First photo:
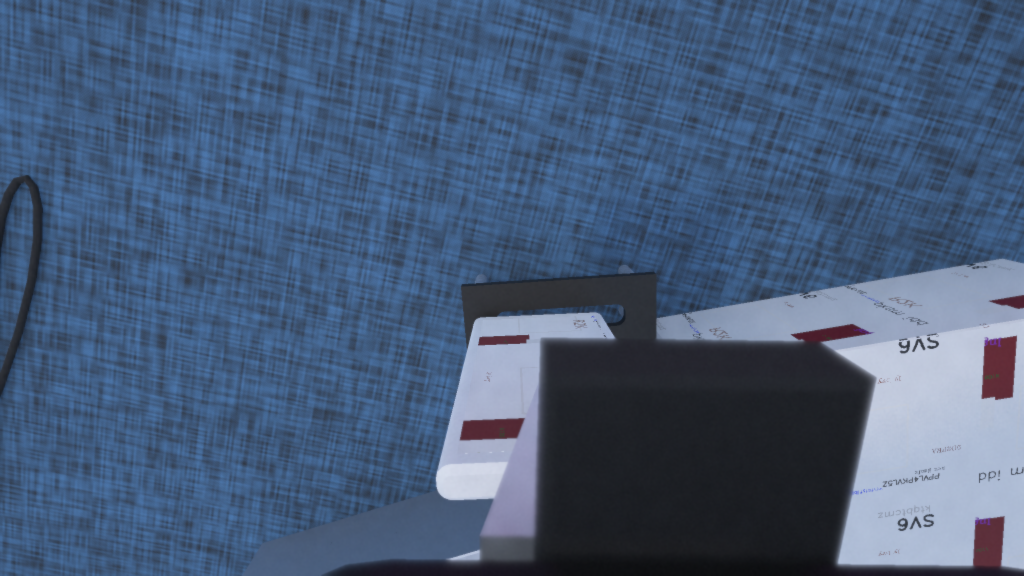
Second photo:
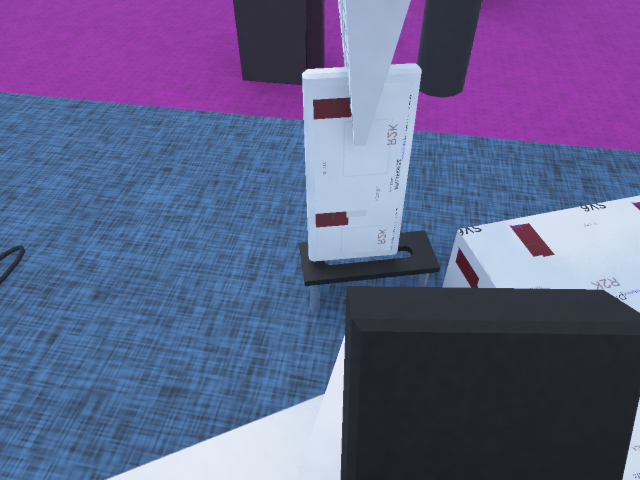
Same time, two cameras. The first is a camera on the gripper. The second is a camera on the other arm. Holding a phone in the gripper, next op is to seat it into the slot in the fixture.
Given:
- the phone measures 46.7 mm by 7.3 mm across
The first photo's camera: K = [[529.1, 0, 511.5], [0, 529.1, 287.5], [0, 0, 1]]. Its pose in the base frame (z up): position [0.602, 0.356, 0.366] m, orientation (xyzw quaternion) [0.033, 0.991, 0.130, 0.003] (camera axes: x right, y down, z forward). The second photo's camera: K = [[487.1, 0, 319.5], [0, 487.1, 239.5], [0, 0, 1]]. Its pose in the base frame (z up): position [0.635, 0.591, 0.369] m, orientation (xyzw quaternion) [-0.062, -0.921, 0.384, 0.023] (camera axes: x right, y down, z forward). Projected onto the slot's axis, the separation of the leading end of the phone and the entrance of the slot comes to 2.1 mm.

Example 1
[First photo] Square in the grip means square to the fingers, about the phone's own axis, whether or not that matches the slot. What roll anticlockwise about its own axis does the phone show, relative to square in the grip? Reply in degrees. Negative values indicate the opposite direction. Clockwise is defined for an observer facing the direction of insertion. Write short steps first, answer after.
Across its tip, its midline runs from (478, 326) to (597, 321)
Square in the fingers, that would run from (478, 322) to (597, 324)
So it's rolled about 3° anticlockwise
Answer: 3
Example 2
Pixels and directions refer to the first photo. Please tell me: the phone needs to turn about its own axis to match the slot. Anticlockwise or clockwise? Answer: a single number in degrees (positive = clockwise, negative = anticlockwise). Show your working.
Across its tip, its midline runs from (478, 326) to (597, 321)
Matched to the slot, that would run from (478, 327) to (597, 319)
So it's rolled about 1° clockwise
Answer: -1
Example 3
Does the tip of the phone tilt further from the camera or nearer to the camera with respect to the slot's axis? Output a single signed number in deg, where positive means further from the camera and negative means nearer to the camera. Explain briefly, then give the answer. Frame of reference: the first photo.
If it were straight, the phone would be seen about 19° from end-on
It's seen about 17° from end-on
Its tail end leans 19 - 17 = 2° nearer to the camera, so its tip points further from the camera
Answer: 2
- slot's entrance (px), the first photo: (560, 318)
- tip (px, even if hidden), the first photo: (538, 323)
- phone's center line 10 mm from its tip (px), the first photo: (539, 331)
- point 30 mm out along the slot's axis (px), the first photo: (569, 349)
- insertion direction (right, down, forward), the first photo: [0.00, -0.26, 0.97]
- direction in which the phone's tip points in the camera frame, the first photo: [0.00, -0.22, 0.98]
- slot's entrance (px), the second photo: (368, 255)
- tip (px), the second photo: (353, 255)
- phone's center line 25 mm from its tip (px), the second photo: (354, 218)
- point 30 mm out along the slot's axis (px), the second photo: (372, 212)
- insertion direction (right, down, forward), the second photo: [0.01, 0.71, 0.70]
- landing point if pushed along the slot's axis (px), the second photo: (352, 257)
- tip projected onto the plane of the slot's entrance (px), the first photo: (537, 321)
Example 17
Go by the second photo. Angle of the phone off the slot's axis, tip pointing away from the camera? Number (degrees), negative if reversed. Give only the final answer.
-2
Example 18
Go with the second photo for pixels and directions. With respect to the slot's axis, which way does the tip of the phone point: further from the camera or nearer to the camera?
nearer
